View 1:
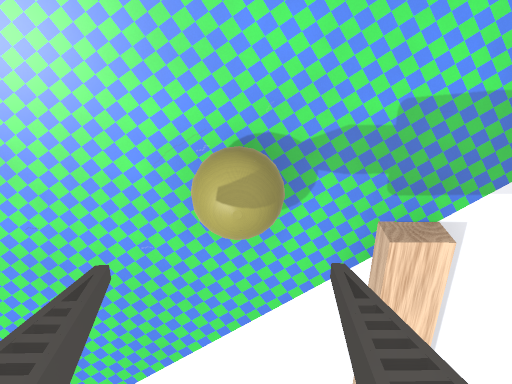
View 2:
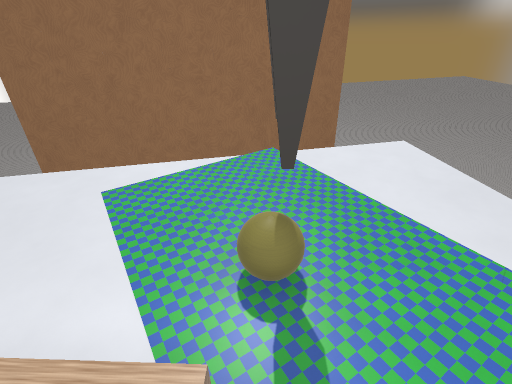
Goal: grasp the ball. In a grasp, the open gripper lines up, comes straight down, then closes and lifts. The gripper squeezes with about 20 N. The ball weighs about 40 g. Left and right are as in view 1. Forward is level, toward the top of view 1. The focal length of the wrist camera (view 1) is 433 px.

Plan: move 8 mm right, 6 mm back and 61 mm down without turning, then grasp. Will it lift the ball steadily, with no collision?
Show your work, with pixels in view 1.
Open fingertips: (163, 209) and (324, 208)
Their height above the table: 47 mm
Way in: clear.
The fingers overlap it by 4 mm from their tips.
They meet a corner or a slope.
That's too steep for friction to hold.
Answer: No.

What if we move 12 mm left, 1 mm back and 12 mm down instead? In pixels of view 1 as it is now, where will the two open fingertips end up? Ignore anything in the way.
(87, 256) and (293, 254)

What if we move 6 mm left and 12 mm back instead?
(99, 297) and (313, 295)

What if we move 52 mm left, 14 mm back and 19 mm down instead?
(2, 274) and (196, 272)

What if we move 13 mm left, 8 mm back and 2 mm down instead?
(79, 288) and (294, 286)

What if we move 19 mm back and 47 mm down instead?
(143, 247) and (310, 246)

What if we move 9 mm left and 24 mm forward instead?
(73, 214) and (309, 212)

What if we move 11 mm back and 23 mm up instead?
(96, 343) and (341, 340)

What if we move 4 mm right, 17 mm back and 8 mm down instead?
(131, 297) and (333, 295)
